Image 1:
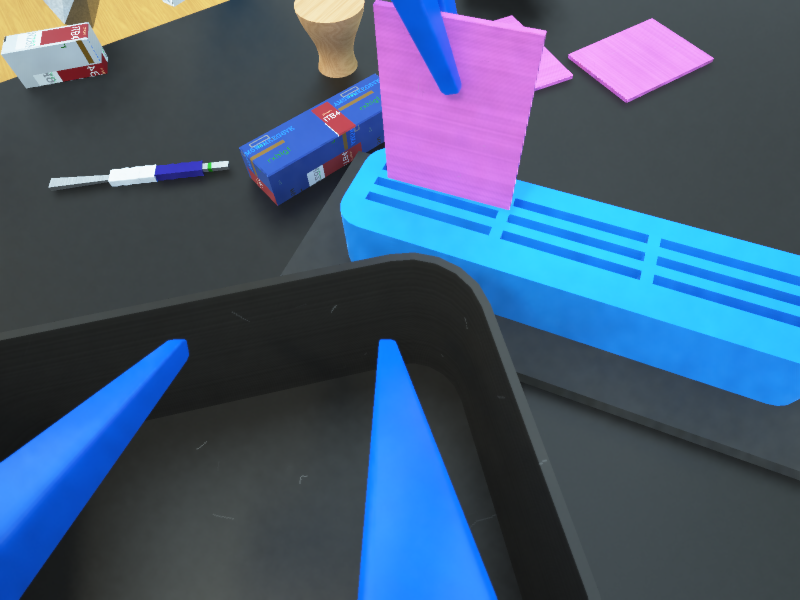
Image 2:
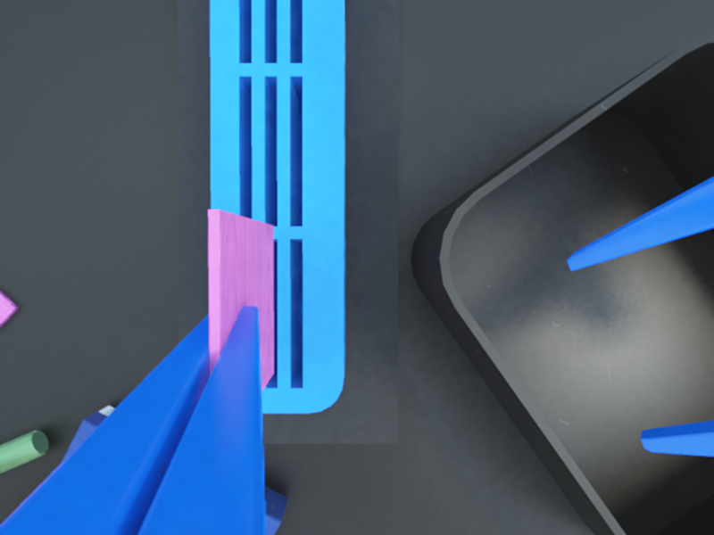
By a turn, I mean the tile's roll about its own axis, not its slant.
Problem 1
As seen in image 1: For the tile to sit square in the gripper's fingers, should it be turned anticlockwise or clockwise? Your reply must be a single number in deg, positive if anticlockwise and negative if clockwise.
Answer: 0
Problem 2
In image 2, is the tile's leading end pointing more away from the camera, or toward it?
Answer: away
